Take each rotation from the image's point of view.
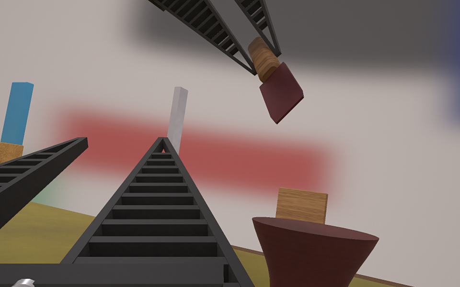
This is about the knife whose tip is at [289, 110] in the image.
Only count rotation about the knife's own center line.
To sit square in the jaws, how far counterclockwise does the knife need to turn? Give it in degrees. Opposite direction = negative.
-8.2
